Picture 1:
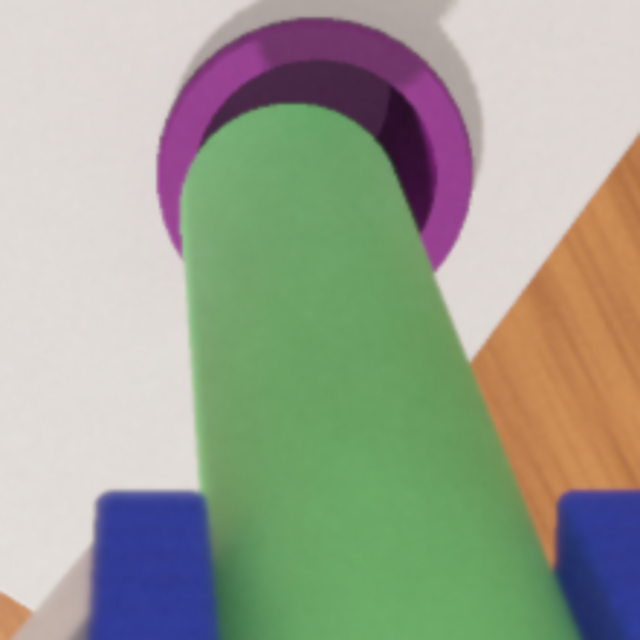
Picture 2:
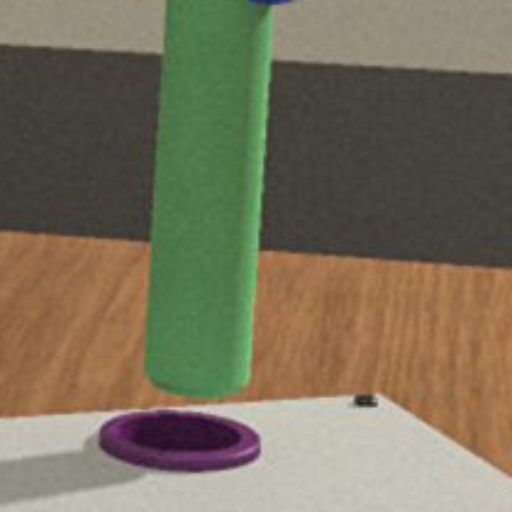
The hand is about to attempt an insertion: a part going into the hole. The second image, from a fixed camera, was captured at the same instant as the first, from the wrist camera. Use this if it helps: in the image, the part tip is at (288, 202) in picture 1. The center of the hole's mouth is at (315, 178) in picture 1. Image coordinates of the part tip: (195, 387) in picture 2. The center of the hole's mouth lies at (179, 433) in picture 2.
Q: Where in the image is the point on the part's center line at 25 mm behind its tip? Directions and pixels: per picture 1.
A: (313, 313)
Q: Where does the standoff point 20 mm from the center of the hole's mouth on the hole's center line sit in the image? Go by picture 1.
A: (336, 245)
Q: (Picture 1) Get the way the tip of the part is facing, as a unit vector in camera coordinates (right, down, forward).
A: [0.00, -0.26, 0.97]
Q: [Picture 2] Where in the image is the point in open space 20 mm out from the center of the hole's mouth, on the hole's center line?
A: (184, 315)
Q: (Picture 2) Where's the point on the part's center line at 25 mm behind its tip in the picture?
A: (204, 237)
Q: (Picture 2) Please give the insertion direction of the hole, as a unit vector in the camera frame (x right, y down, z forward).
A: [-0.02, 0.99, 0.13]
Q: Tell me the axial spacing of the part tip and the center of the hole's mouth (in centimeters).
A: 0.8 cm
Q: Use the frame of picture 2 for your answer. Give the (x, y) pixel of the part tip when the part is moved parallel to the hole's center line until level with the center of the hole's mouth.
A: (193, 437)
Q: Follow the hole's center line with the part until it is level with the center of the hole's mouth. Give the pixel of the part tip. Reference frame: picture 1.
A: (281, 176)
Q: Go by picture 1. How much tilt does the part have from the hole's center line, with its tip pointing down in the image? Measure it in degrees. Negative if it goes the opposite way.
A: -2.8
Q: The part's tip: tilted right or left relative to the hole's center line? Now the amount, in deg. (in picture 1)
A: left, 0.1°
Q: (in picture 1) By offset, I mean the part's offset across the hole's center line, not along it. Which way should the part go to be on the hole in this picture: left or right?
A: right
